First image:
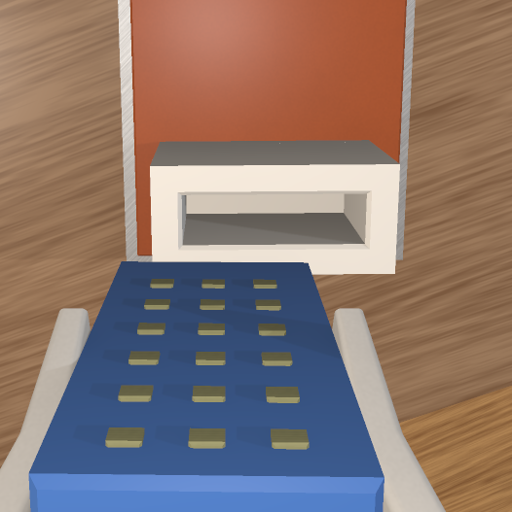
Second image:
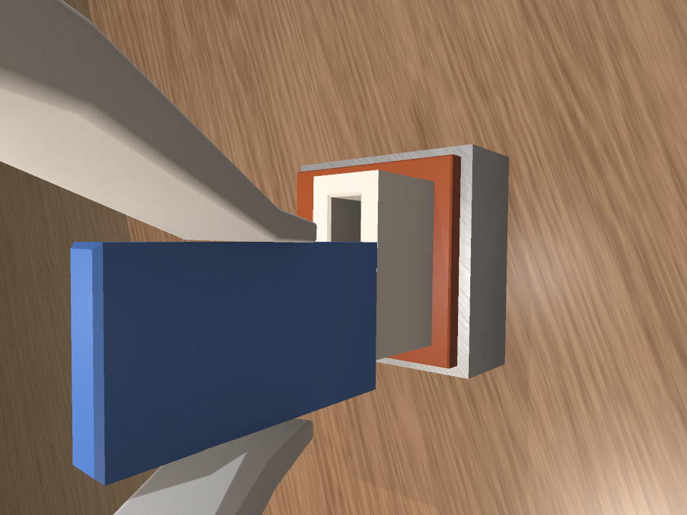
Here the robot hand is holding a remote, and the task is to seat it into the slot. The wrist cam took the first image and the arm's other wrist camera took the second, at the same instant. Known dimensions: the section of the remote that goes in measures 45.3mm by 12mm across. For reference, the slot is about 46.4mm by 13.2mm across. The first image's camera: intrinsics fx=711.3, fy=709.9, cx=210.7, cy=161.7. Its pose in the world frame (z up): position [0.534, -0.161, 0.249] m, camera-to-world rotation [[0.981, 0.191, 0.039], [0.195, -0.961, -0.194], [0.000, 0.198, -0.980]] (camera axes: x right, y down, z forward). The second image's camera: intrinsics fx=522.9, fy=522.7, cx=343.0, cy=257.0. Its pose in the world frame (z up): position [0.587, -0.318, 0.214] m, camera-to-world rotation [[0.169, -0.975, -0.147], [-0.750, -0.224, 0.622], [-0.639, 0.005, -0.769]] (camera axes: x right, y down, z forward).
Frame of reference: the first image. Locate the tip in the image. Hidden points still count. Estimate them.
(214, 283)

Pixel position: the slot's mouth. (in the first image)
(274, 220)

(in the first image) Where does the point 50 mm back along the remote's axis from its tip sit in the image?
(210, 383)

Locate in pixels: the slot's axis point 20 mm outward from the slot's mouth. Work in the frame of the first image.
(282, 245)

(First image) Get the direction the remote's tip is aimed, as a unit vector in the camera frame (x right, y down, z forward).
[0.02, -0.19, 0.98]

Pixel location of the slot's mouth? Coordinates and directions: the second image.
(343, 264)

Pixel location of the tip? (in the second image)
(363, 313)

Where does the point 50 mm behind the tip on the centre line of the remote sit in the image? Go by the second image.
(236, 335)

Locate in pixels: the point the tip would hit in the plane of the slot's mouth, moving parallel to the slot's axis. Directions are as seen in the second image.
(375, 311)

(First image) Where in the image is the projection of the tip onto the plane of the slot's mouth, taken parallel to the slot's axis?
(214, 274)

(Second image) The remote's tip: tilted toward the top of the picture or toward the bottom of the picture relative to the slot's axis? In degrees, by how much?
up, 1°

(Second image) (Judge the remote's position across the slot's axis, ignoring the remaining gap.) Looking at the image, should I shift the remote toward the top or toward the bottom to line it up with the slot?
Shift it toward the top of the image.

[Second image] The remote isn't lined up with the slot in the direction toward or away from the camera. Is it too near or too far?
Too near

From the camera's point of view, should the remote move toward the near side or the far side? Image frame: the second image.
Toward the far side.

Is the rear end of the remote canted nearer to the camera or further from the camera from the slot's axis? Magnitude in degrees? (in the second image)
further, 1°

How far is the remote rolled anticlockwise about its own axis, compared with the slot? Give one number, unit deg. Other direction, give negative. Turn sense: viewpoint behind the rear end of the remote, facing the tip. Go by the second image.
0

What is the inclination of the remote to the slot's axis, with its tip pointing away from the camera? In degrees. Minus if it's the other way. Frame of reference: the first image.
1
